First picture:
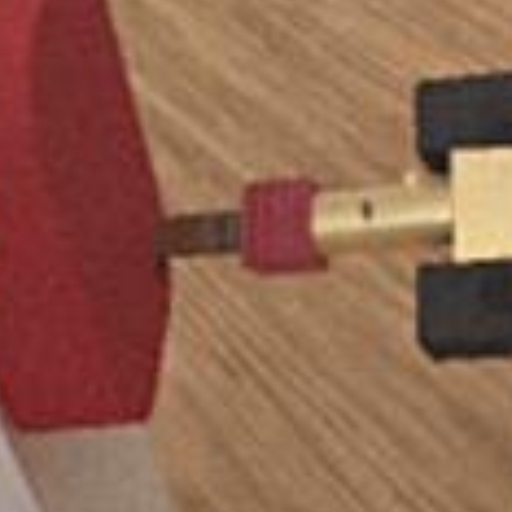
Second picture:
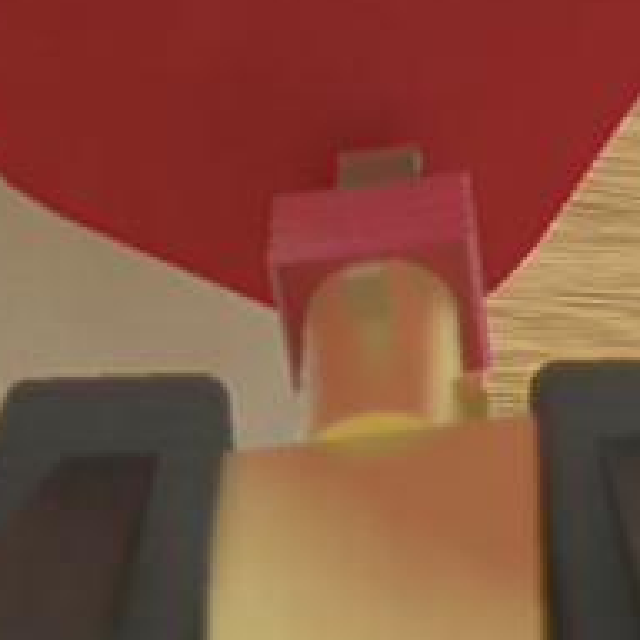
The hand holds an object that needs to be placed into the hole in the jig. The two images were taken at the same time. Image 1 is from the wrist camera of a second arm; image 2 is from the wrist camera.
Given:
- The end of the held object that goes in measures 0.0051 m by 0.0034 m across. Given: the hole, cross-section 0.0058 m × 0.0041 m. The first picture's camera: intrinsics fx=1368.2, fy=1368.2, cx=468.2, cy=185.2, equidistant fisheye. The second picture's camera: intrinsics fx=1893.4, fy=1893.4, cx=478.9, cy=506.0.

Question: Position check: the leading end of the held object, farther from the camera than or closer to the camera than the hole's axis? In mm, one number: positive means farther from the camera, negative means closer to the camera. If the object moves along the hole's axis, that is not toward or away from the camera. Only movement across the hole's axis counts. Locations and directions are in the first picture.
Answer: -5.9
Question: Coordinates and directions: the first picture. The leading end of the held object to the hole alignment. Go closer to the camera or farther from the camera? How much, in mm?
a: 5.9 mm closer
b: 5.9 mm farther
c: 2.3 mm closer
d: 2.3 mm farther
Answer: b
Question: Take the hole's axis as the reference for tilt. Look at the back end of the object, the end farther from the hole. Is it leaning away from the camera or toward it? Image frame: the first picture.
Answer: Toward it
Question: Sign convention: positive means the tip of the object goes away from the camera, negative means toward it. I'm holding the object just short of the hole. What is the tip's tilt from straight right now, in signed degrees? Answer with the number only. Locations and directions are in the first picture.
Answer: 9
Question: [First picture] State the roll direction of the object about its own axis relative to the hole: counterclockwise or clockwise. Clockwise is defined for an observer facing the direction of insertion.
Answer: Counterclockwise
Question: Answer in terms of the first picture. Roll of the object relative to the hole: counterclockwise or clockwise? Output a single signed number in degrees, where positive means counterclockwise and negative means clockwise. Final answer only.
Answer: 38
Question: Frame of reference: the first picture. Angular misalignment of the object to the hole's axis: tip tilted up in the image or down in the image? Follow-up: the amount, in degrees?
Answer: 2° up
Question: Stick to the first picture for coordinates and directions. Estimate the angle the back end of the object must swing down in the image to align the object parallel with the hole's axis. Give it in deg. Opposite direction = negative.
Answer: -2
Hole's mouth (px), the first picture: [160, 263]
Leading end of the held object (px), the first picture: [157, 238]
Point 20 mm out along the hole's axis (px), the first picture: [301, 246]
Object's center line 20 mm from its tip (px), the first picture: [297, 226]
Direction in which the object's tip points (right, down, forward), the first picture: [-0.98, 0.09, 0.17]
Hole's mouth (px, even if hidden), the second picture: [368, 250]
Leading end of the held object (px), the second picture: [381, 172]
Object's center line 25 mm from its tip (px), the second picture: [381, 333]
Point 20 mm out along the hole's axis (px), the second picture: [398, 419]
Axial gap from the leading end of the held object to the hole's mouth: 1.4 mm
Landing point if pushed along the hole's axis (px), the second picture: [379, 162]
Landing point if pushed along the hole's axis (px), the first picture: [147, 239]
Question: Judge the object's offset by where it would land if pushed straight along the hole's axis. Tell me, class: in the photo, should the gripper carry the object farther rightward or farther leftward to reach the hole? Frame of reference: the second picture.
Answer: It should carry it farther leftward.
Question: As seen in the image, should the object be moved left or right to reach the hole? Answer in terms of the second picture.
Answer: Left
